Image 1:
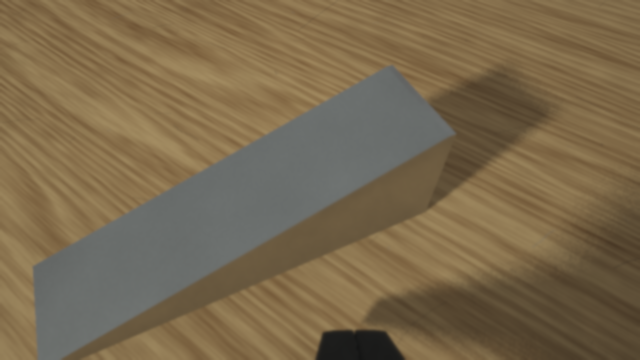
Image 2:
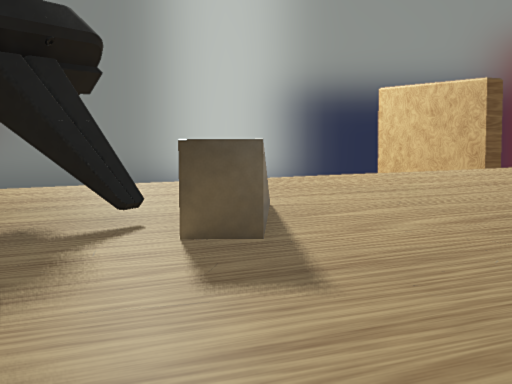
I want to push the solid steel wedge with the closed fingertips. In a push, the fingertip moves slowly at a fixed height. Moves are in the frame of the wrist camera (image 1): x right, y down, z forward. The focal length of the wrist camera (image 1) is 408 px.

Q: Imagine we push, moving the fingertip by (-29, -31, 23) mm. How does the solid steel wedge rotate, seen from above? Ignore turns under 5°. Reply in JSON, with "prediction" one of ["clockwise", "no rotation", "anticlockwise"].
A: {"prediction": "clockwise"}

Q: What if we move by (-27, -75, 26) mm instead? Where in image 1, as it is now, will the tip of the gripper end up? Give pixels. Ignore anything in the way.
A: (261, 65)
